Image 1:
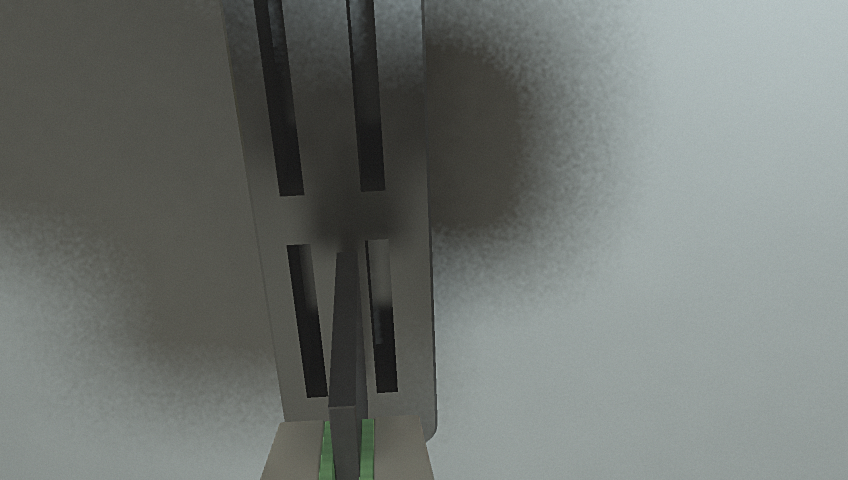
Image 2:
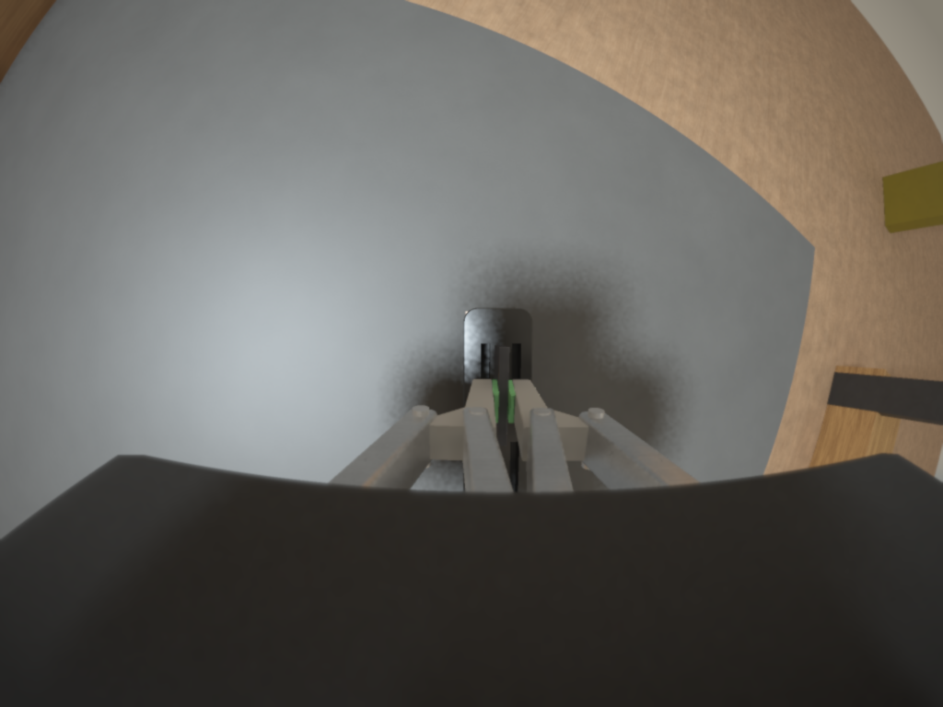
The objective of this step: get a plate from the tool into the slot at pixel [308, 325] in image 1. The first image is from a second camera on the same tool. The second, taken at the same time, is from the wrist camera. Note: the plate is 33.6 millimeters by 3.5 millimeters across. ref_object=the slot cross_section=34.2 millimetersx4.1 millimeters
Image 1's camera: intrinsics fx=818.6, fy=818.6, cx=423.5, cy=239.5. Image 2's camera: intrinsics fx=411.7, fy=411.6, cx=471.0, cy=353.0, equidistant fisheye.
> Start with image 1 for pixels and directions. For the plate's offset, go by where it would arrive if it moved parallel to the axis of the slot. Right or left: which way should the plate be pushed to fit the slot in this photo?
It should be pushed to the left.
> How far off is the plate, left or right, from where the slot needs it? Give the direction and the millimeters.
8.1 mm right
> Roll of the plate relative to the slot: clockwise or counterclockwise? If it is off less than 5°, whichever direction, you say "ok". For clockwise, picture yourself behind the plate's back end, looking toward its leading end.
ok
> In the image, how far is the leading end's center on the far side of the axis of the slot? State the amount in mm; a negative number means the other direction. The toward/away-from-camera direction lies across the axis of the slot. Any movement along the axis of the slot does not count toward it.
-1.6
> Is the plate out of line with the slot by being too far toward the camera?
Yes
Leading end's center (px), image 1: [353, 332]
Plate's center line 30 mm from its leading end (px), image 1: [351, 453]
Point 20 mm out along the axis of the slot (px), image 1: [301, 398]
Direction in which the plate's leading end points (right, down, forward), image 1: [-0.06, -0.50, 0.86]
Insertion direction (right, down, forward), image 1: [-0.06, -0.50, 0.86]
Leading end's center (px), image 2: [497, 384]
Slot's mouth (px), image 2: [516, 382]
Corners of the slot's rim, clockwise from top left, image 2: [511, 343], [521, 343], [520, 421], [510, 421]
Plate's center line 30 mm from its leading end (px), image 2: [501, 394]
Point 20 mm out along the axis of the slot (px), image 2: [520, 388]
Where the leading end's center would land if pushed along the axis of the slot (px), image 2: [497, 383]
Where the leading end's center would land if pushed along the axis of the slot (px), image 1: [353, 320]
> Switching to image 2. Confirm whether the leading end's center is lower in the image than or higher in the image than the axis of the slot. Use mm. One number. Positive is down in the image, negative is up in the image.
0.5
